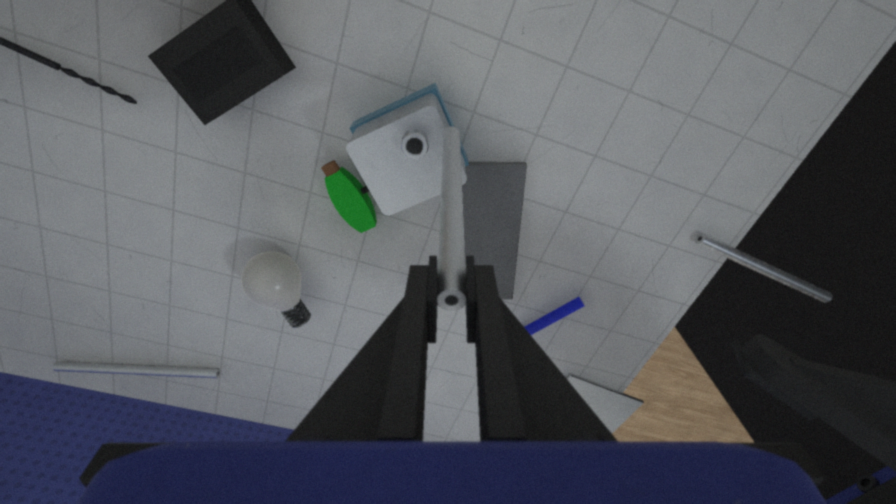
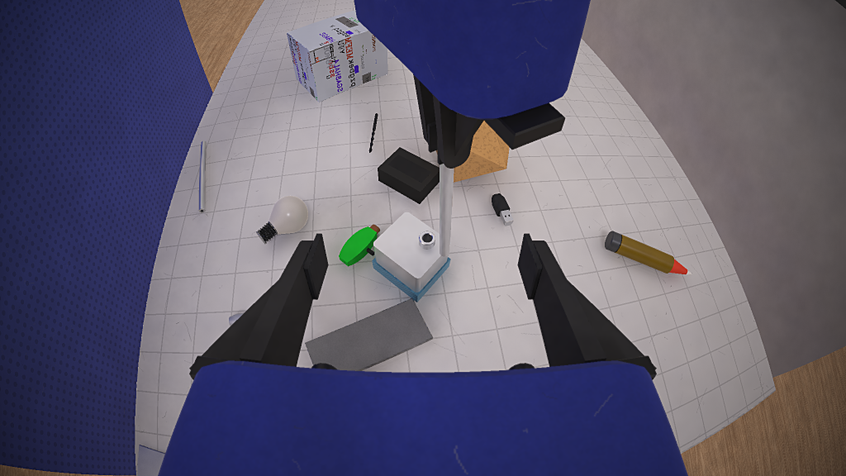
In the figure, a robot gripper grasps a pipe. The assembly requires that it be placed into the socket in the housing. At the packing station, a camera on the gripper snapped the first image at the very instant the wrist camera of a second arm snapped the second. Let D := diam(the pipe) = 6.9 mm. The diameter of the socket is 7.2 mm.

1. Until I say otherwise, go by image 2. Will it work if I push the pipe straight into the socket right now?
No. Swing the pipe's back end 4 degrees right, pivoting on its tip. Move the pipe 13 mm left and 10 mm farther from the camera. Then guide it straight in.
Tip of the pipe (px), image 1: (451, 134)
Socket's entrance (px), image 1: (414, 146)
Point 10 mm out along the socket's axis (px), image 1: (413, 154)
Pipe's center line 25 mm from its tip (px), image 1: (451, 158)
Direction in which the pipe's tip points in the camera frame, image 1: [0.00, -0.59, 0.81]
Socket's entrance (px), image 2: (427, 237)
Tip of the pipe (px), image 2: (444, 252)
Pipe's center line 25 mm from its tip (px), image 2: (445, 233)
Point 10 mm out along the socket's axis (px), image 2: (428, 230)
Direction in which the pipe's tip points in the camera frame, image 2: [0.04, 0.51, 0.86]
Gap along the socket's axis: 0 mm
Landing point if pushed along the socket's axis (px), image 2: (444, 252)
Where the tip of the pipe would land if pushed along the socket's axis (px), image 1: (451, 134)

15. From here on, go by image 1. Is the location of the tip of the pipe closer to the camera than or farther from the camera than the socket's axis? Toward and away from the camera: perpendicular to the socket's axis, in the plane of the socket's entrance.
Closer

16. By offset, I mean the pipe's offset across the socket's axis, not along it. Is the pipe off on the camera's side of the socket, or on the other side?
the camera's side
